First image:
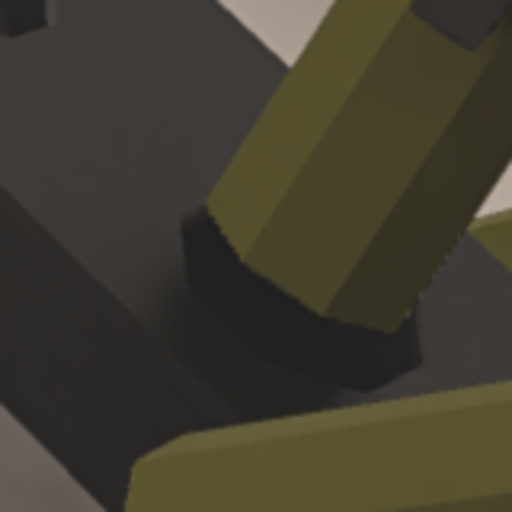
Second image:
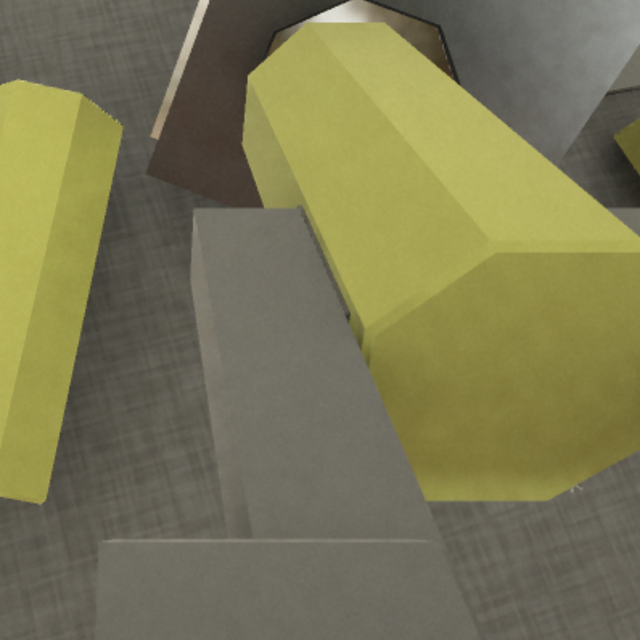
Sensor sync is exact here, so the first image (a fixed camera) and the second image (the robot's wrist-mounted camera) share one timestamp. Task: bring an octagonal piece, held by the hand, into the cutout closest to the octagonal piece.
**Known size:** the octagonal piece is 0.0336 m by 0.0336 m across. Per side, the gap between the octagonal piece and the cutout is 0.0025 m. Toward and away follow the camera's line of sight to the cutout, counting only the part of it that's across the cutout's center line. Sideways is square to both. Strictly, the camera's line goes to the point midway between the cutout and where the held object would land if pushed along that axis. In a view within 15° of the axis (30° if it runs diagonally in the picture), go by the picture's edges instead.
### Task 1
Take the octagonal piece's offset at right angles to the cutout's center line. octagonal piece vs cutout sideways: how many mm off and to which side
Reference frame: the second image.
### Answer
4 mm, left

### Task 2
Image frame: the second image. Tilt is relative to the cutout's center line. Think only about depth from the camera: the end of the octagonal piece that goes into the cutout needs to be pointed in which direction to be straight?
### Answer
Away from the camera

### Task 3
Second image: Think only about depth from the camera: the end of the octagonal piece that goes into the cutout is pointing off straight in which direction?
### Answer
Toward the camera

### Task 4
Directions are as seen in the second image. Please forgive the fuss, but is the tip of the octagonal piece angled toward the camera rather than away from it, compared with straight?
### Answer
Yes

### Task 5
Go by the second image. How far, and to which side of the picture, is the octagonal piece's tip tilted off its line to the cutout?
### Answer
10.6° to the left

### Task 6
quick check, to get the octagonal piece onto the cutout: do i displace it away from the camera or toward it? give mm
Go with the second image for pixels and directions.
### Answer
away from the camera, 3 mm

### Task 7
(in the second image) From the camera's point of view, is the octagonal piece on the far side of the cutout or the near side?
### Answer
The near side

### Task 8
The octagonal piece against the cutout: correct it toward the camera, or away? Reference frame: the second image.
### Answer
away
